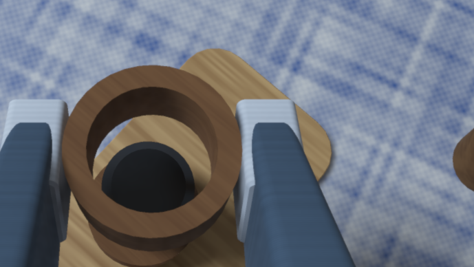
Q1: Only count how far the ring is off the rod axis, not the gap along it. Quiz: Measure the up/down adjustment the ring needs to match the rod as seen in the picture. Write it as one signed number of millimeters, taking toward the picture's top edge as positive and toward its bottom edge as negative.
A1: +0.8 mm
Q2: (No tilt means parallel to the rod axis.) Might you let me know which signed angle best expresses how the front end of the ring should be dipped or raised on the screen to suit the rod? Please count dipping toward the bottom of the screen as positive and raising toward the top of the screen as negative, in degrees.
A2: -4°
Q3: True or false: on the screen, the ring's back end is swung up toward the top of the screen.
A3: True
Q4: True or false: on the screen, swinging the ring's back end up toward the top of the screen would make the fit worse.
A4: True
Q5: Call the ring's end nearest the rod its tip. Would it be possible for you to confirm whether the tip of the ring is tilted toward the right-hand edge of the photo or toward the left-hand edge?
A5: It is tilted toward the right-hand edge.
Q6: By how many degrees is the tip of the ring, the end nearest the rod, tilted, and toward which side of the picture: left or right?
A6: 3° to the right
